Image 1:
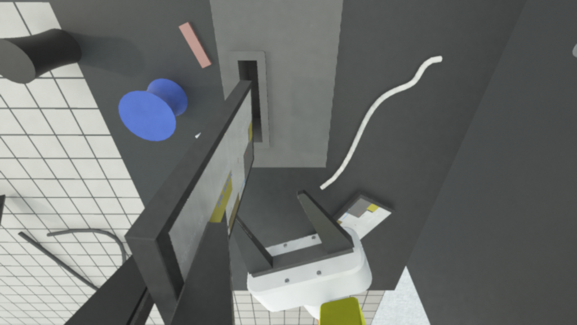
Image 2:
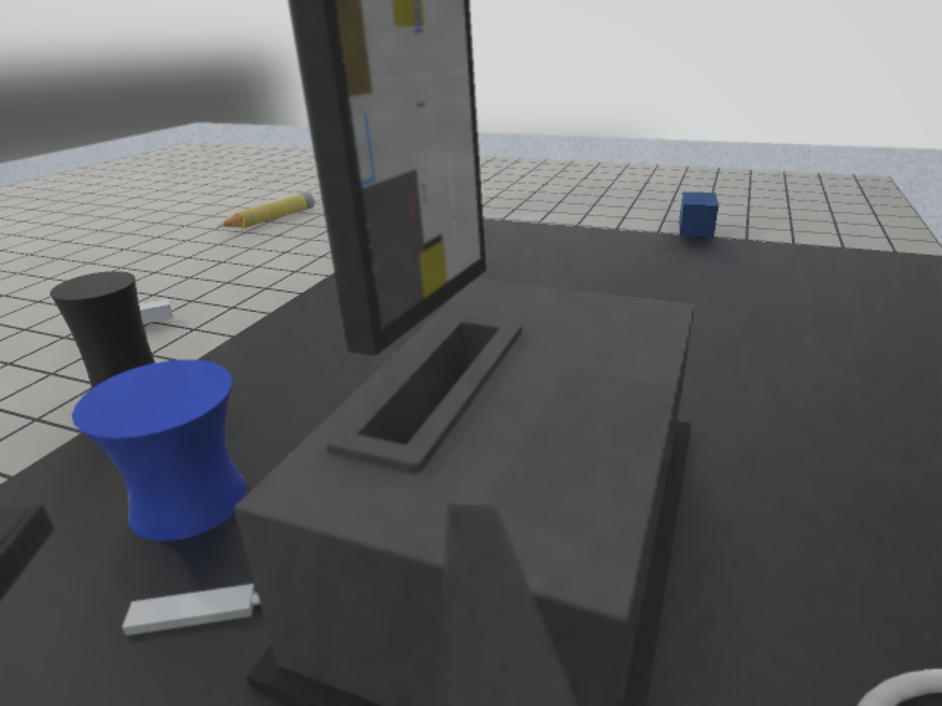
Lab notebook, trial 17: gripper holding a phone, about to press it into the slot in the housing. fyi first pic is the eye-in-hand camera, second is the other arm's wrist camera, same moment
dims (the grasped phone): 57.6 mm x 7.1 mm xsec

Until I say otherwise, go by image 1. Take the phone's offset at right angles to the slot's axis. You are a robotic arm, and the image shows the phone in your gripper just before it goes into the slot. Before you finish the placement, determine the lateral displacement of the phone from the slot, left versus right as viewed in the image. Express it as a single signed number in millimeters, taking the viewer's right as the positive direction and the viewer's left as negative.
+1.2 mm

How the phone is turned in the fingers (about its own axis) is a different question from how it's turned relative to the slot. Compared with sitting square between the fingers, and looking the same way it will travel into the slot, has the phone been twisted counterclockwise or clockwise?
clockwise

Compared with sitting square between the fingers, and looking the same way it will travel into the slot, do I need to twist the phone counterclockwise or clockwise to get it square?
counterclockwise

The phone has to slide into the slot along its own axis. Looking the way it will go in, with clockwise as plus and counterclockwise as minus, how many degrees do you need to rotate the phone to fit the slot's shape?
-3°

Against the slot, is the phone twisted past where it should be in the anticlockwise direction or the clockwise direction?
clockwise

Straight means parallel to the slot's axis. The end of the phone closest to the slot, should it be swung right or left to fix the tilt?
It should be swung left.

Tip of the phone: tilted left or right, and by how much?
Right by 4°

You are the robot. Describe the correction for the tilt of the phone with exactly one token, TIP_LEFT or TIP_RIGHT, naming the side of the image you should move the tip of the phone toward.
TIP_LEFT

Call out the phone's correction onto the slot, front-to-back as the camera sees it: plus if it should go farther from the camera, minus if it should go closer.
-3.6 mm

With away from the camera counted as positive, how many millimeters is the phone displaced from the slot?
3.6 mm
